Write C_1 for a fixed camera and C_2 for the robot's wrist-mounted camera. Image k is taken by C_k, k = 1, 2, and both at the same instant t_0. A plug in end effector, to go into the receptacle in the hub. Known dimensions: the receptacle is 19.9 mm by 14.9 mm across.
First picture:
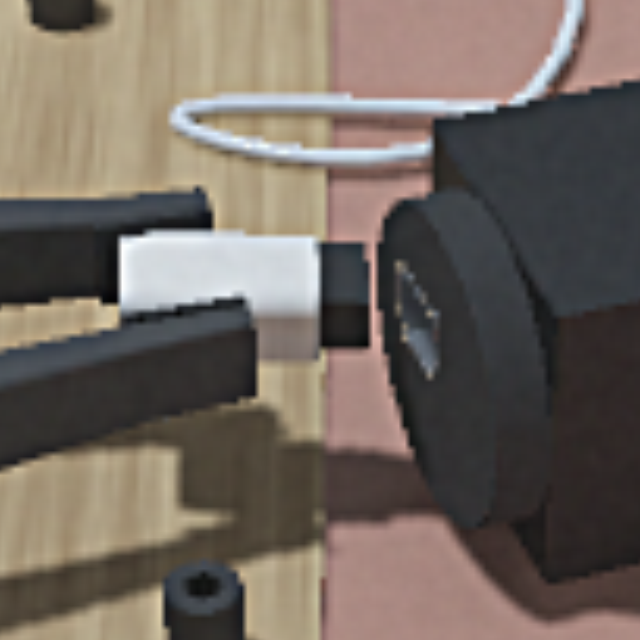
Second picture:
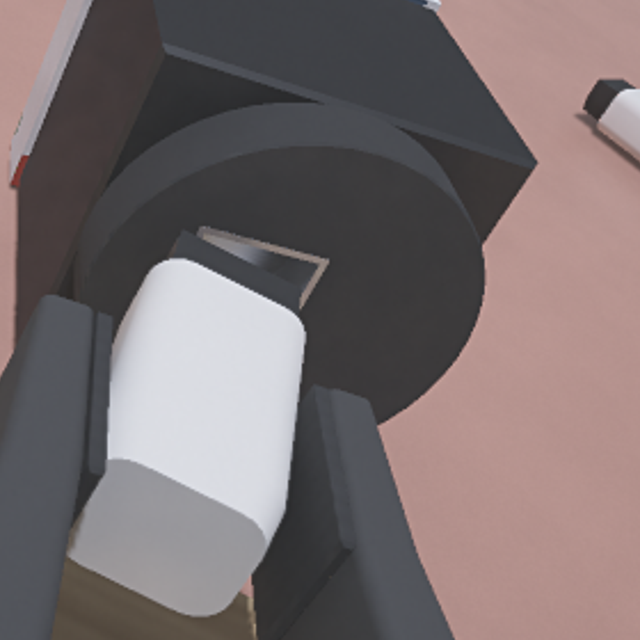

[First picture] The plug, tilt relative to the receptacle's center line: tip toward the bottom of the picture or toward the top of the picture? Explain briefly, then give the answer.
Tip at [368, 300]
30 mm back along its center line: [218, 299]
If it were straight, that would be at [226, 330]
The difference has a component of 32.5 px toward the top of the picture
At about 5.1 px/mm, that's 32.5 / 5.1 = 6.4 mm
Its rear end leans asin(6.4 / 30) = 12° that way, so its tip points toward the bottom of the picture
So: Down
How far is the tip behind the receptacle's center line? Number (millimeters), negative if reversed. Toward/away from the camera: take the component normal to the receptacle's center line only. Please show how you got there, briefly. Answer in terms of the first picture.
The first picture: tip at [368, 300], receptacle at [417, 323]
The second picture: tip at [221, 294], receptacle at [243, 284]
Let g be the gap along the axis, d the offset away from the first picture's camera, and s the offset downward in the first picture
s ≈ -6.5 mm
In the first picture it looks 8.6 mm out along the axis: 0.96 g + 0.29 d = 8.6
In the second picture it looks -3.6 mm across the axis (right is positive): -1.0 d + 0.07 s = -3.6
Solving: g = 8.0 mm, d = 3.1 mm
So: 3.1
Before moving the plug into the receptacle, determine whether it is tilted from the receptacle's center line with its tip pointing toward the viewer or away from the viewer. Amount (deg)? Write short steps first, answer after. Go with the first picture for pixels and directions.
If it were straight, the plug would be seen about 74° from end-on
It's seen about 88° from end-on
Its rear end leans 88 - 74 = 14° away from the viewer, so its tip points toward the viewer
So: 14 degrees toward
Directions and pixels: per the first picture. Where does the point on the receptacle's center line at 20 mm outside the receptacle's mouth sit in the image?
[323, 343]
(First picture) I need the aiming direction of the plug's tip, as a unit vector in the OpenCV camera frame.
[0.99, -0.01, 0.10]
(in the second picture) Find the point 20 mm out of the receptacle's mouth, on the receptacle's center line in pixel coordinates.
[266, 375]
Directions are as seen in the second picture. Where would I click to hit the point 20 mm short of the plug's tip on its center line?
[200, 376]
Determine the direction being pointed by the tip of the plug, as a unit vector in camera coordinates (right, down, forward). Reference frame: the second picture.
[0.17, -0.41, 0.90]
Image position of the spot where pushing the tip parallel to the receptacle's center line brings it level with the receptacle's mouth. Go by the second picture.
[213, 260]
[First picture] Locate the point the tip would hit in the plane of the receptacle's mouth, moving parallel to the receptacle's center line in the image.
[406, 292]
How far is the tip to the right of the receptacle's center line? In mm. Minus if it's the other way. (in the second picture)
-3.7
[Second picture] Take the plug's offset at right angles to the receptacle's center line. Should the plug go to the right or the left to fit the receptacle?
It should go to the right.
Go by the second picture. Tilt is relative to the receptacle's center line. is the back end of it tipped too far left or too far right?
left
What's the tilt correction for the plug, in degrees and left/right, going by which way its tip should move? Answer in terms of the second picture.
14° left
